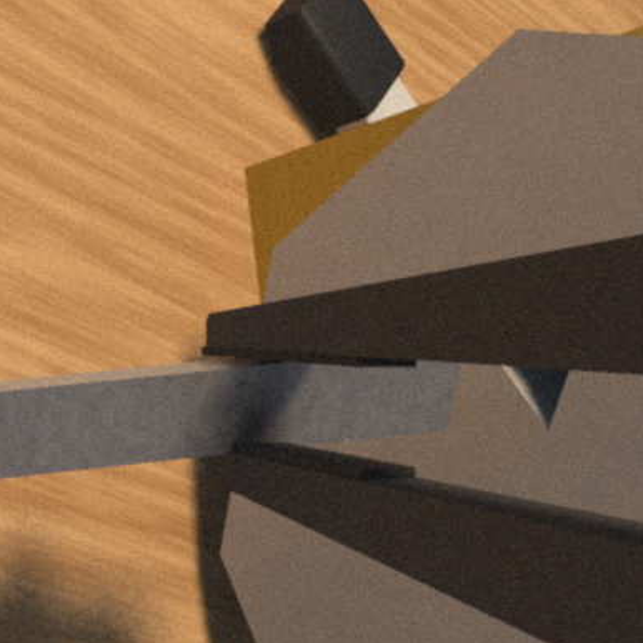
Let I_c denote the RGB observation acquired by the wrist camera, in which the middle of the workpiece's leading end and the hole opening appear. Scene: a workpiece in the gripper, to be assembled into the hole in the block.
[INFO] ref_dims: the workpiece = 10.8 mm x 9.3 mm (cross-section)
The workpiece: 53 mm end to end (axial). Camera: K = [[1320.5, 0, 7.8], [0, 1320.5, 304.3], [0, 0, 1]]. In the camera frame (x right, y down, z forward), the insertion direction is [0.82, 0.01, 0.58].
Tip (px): (442, 371)
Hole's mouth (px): (538, 363)
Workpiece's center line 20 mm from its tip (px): (258, 390)
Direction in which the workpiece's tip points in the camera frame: [0.99, -0.09, 0.13]
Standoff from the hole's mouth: 17.8 mm
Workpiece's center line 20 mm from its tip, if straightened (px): (312, 375)
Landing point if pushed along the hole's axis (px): (540, 368)
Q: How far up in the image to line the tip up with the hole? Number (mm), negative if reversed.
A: 0.6
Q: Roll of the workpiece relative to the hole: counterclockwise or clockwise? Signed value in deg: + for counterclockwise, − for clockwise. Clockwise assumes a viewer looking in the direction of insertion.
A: -10
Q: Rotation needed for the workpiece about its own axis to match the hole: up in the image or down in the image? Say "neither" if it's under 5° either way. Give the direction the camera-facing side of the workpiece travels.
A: Up
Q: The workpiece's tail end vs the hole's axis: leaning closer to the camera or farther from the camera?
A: Farther
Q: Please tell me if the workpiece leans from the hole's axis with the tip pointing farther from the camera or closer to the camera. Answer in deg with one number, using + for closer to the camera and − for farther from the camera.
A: 28
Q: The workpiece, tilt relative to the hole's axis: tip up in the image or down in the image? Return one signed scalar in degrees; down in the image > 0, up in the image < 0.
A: -4
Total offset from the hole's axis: 0.7 mm
